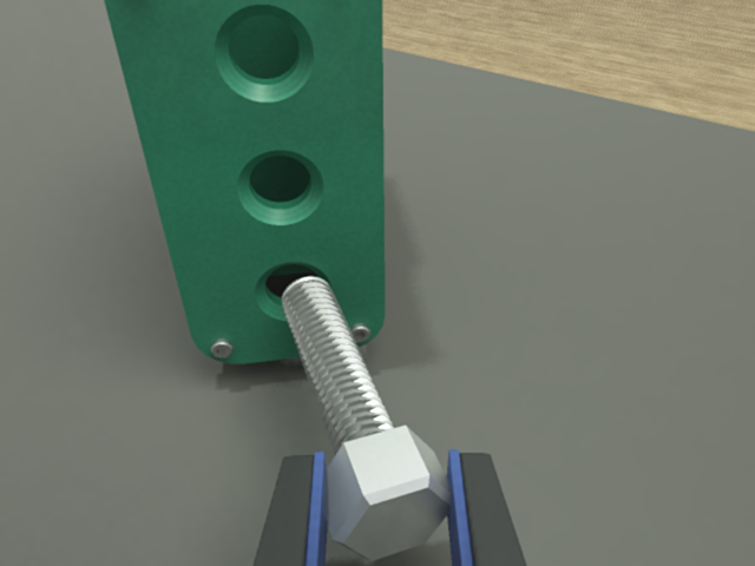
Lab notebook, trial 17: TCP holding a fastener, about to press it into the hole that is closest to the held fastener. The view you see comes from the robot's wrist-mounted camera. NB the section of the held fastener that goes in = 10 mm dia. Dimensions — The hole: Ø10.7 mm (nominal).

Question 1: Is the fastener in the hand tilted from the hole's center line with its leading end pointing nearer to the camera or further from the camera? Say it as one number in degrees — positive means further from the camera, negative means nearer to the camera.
0
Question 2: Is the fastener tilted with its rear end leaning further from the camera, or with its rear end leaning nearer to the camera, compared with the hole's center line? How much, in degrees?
0°
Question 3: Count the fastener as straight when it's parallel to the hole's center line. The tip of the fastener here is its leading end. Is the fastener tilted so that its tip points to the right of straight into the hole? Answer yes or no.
no
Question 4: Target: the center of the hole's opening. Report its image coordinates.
[293, 292]
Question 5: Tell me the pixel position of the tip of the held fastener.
[306, 296]
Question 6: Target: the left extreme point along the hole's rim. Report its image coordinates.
[265, 295]
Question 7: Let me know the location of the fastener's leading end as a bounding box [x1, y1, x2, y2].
[281, 276, 330, 315]
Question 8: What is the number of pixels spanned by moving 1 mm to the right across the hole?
5.2
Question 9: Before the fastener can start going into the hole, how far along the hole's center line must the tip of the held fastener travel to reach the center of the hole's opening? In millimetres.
2.1 mm
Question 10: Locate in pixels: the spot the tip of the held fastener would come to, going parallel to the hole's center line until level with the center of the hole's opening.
[305, 289]
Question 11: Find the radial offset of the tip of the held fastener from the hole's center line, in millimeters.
2.5 mm
